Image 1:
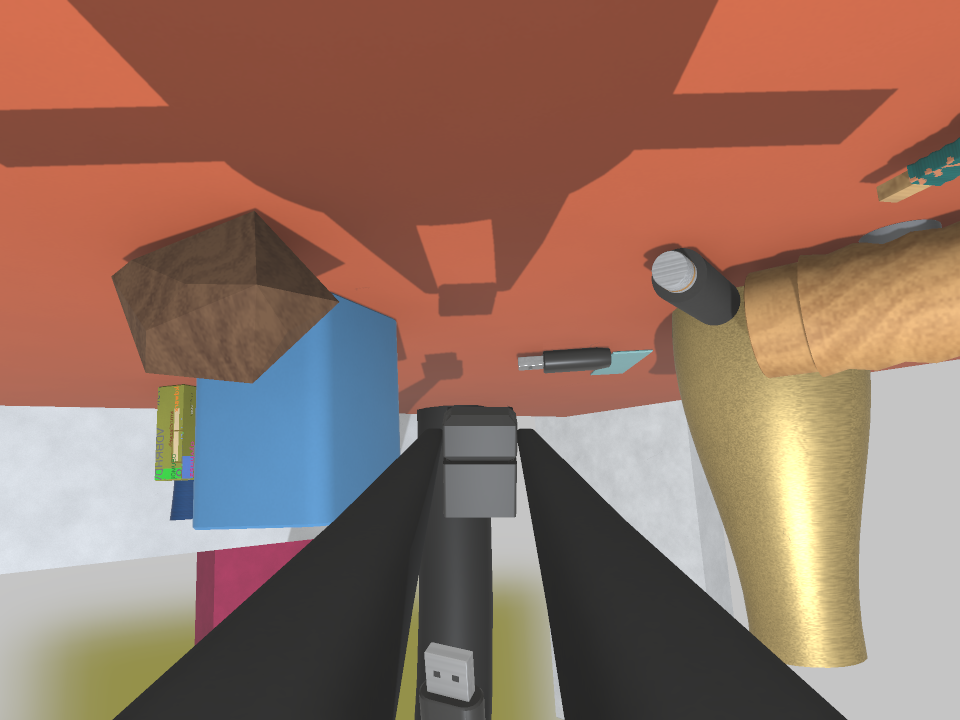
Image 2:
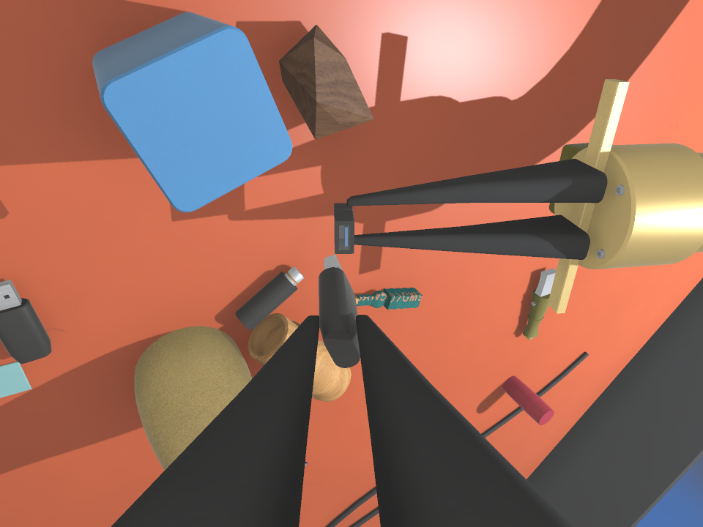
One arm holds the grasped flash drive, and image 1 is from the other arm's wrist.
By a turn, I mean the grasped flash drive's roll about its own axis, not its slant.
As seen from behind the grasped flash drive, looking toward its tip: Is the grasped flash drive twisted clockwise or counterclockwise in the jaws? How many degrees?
counterclockwise, 21 deg

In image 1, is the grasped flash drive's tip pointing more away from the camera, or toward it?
toward

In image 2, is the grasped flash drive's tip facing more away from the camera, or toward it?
away
